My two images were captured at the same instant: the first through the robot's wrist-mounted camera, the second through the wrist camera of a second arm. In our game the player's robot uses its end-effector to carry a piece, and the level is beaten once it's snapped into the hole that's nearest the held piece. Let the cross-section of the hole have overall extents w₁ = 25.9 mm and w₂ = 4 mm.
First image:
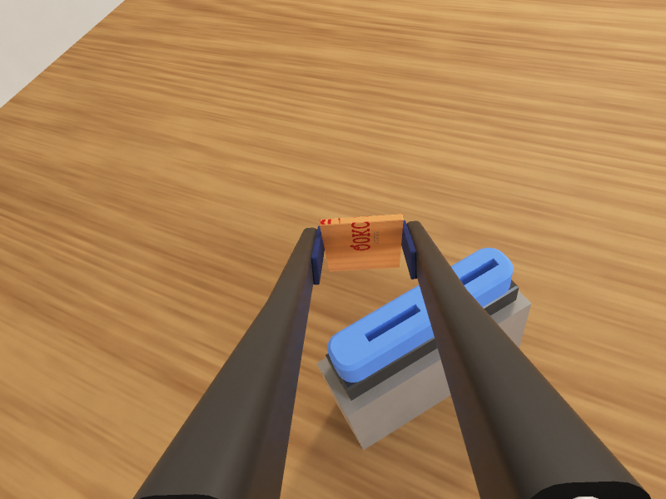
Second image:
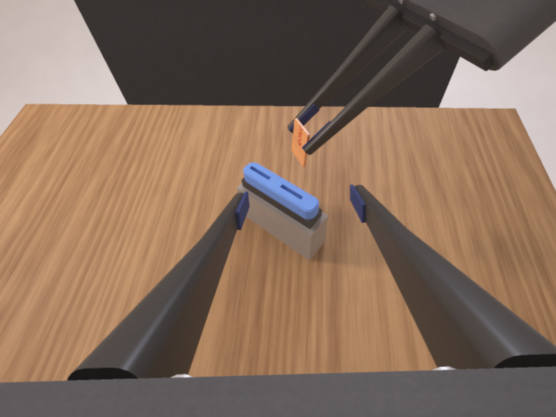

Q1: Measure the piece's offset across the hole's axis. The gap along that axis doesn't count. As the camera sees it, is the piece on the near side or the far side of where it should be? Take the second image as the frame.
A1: the near side
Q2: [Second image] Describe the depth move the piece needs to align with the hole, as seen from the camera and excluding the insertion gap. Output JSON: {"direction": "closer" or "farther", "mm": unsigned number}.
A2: {"direction": "farther", "mm": 3.7}
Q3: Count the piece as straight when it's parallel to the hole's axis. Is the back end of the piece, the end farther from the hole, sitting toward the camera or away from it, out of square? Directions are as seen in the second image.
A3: Away from it
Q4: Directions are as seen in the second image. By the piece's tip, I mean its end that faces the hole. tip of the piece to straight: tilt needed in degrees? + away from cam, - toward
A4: +8.4°
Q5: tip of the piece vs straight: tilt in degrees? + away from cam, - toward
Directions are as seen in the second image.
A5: -8.4°
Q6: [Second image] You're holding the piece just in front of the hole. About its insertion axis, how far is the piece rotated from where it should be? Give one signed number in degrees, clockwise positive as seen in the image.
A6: +28.4°
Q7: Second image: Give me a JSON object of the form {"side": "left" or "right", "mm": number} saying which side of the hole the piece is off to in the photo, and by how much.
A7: {"side": "right", "mm": 6.5}
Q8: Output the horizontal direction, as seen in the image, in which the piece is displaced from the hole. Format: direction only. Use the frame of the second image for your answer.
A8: right
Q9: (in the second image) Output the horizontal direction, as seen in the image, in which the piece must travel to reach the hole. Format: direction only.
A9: left
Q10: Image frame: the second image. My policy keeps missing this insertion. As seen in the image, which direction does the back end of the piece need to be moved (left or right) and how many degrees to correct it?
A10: Left, 6.1 degrees
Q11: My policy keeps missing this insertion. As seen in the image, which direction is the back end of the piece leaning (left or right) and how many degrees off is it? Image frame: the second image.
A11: Right, 6.1 degrees
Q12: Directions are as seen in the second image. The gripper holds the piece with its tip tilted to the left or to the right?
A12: The tip is tilted to the left.
